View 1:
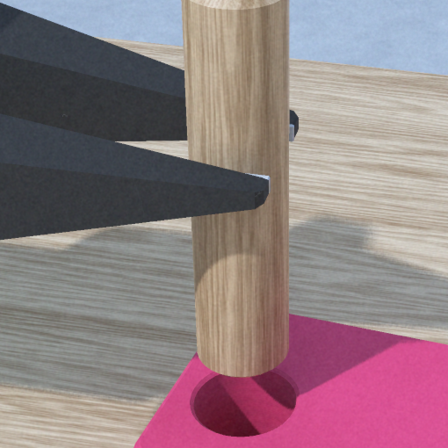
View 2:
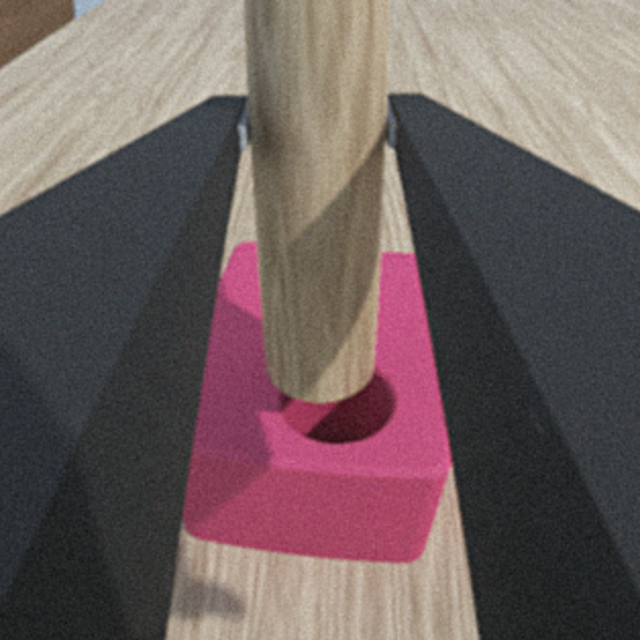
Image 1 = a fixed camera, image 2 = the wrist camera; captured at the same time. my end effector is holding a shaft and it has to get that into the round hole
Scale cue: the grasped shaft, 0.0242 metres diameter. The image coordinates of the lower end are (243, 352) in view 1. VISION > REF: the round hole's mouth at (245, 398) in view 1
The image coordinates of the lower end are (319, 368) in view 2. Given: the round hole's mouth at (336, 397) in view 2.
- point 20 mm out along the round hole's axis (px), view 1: (242, 340)
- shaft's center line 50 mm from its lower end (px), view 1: (239, 193)
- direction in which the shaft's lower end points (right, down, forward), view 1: [-0.06, 0.86, 0.50]
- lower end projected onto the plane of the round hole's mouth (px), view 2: (319, 401)
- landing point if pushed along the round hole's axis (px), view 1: (245, 388)
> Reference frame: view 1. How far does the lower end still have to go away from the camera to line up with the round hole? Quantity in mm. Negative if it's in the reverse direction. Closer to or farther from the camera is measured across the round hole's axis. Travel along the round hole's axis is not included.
-4.2
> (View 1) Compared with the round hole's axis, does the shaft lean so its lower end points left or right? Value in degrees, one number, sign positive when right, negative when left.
-1
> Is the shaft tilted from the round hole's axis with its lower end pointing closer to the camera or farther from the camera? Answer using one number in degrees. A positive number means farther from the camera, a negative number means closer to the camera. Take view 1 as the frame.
0
